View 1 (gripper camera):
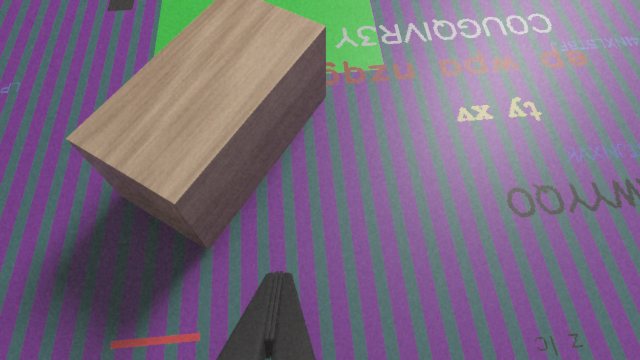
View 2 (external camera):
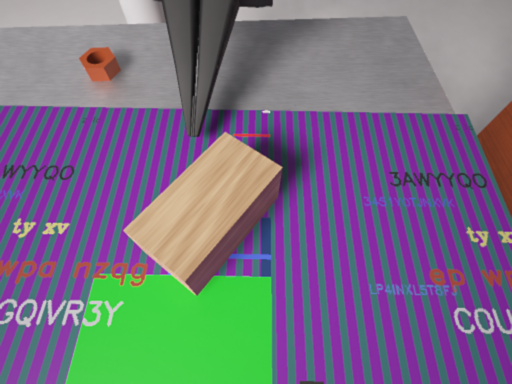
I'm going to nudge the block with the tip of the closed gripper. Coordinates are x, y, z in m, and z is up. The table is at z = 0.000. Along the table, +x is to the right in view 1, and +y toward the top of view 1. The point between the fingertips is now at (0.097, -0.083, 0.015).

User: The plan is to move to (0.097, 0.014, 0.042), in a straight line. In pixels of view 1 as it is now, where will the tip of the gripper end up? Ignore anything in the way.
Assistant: (285, 43)

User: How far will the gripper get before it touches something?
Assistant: About 0.067 m
